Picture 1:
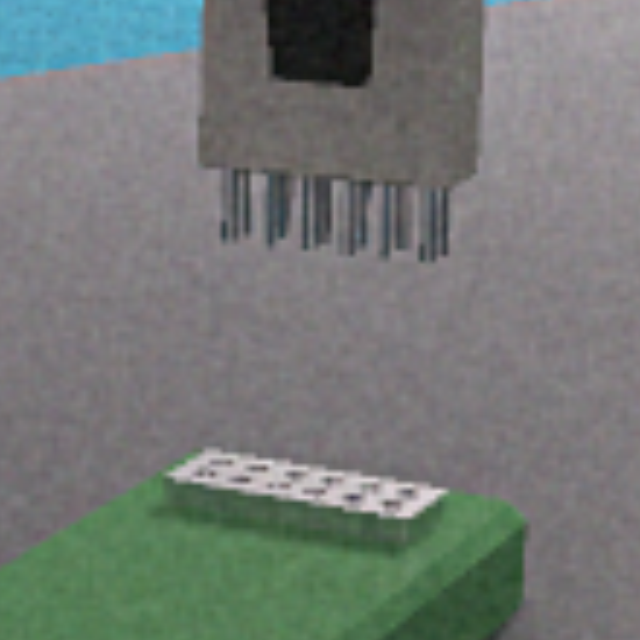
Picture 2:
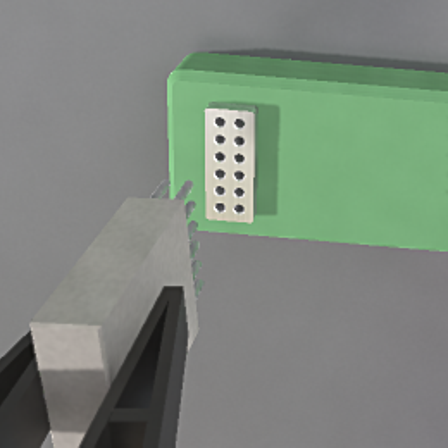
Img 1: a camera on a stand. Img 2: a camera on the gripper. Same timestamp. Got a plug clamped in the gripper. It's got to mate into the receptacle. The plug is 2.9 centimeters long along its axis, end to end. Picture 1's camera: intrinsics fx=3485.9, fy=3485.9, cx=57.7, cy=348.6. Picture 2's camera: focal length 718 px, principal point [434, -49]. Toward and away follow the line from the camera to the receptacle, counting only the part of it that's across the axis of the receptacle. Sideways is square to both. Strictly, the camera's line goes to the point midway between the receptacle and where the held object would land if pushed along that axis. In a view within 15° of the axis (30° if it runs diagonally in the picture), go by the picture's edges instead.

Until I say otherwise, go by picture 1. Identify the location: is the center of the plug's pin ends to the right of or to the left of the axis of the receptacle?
right
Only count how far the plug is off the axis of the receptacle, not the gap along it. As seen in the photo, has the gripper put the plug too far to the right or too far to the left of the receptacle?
It has put it too far to the right.
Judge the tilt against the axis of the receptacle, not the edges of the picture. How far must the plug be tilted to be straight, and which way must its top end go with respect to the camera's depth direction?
2 degrees, top end toward the camera
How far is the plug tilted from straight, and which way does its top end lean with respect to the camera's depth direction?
2 degrees, top end away from the camera
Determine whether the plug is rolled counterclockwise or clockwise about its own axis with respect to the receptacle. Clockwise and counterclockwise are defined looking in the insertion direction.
counterclockwise
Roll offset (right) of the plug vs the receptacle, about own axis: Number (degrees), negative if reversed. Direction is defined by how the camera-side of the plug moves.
4
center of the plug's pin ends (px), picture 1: [334, 247]
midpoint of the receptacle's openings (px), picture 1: [305, 483]
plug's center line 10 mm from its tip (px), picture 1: [338, 130]
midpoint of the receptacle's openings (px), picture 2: [229, 166]
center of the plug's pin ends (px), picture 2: [183, 234]
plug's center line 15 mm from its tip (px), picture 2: [137, 308]
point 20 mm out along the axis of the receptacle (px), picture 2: [189, 239]
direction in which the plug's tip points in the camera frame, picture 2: [0.07, -0.28, 0.96]
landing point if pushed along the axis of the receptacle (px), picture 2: [226, 158]
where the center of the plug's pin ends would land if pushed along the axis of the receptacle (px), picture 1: [326, 484]
